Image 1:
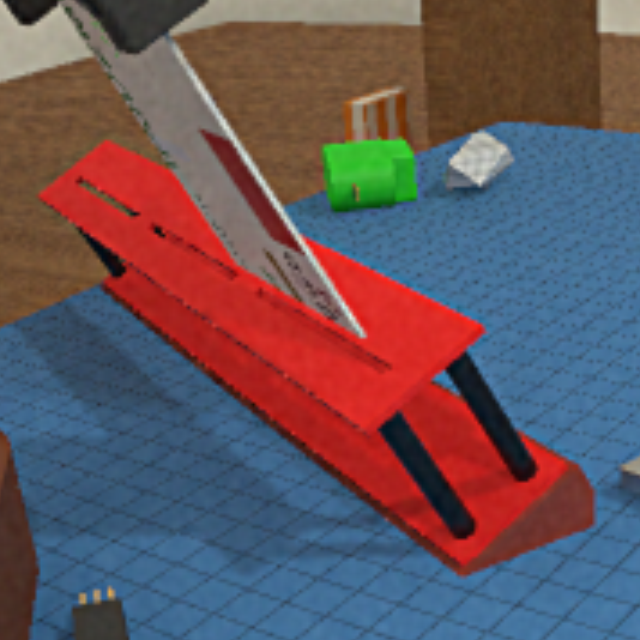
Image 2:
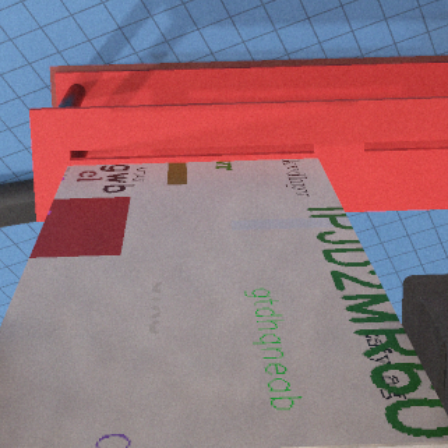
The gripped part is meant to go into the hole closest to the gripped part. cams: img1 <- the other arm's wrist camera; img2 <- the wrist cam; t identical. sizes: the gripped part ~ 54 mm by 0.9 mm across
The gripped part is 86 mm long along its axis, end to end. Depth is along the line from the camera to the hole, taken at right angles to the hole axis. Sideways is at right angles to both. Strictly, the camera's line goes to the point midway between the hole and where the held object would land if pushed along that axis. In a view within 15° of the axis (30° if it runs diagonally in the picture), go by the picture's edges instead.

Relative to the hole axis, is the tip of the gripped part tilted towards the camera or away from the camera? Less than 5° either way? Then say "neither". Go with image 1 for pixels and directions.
neither
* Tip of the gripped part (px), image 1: [295, 297]
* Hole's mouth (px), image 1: [315, 326]
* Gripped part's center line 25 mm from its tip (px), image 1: [224, 191]
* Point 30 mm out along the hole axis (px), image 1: [231, 202]
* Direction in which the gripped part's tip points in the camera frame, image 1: [0.38, 0.68, 0.63]
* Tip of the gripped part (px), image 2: [193, 163]
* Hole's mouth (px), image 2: [192, 152]
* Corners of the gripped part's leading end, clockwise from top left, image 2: [74, 165], [311, 158], [311, 162], [74, 169]
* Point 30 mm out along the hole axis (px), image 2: [194, 206]
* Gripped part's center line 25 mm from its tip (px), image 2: [195, 212]
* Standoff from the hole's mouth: 7.4 mm
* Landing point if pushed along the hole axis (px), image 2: [192, 152]
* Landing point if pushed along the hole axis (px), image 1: [315, 326]
